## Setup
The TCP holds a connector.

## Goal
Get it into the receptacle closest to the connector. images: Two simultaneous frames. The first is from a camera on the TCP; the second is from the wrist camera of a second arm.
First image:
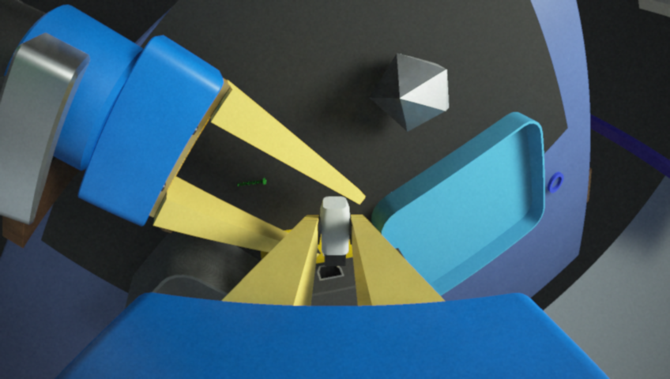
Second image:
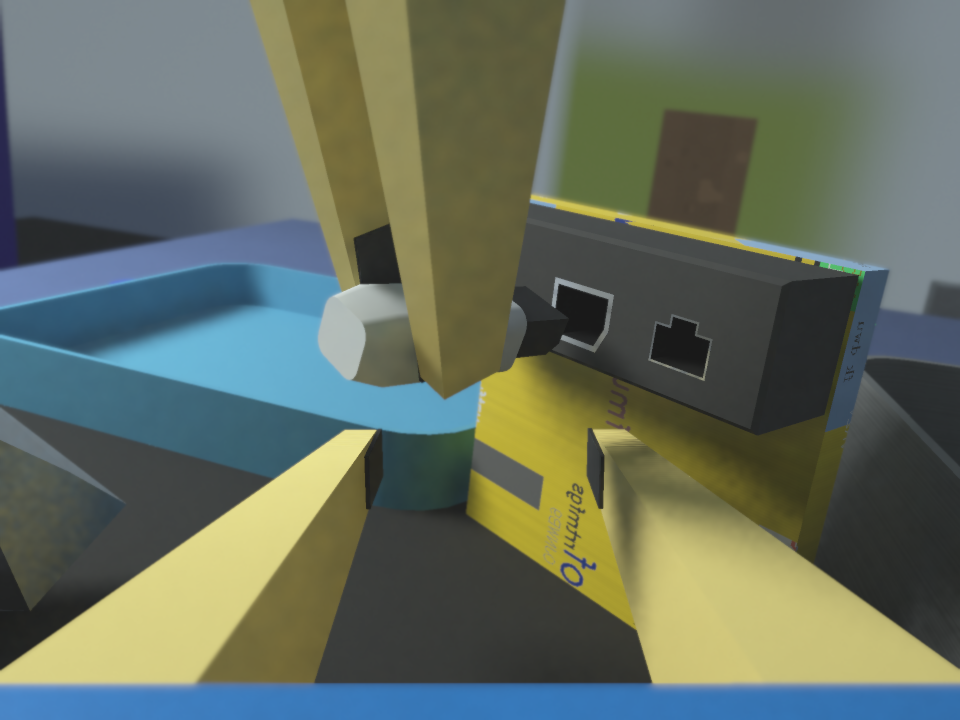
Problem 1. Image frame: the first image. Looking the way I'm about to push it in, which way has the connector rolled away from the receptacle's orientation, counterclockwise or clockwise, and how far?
Clockwise, 15°.

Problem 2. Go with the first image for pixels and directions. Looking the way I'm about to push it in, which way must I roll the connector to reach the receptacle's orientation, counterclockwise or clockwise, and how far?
Counterclockwise, 15°.

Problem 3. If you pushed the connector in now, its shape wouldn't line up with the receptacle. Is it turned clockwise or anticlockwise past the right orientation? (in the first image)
It's turned clockwise past it.

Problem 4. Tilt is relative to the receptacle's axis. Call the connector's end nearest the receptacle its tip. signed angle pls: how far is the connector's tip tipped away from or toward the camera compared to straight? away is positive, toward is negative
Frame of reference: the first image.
+3°

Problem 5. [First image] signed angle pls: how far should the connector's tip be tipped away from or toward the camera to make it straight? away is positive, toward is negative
-3°

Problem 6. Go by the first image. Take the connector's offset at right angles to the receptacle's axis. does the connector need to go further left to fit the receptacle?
yes

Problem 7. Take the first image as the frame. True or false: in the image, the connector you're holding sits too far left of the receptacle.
False

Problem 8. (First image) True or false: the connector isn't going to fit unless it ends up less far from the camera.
True
